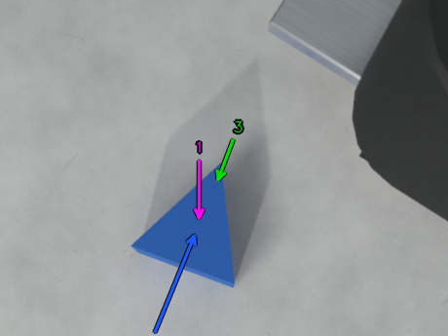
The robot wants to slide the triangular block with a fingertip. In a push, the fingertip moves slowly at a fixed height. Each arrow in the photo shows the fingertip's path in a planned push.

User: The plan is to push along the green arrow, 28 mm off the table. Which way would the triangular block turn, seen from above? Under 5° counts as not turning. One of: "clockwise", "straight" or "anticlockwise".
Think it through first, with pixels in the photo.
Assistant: The push goes from [232, 140] to [218, 179].
In the photo, it goes mostly down.
The center of mass is at [196, 234].
The push's line passes through the center of mass.
Pushing down, through the center of mass, slides it with almost no turn.
Answer: straight
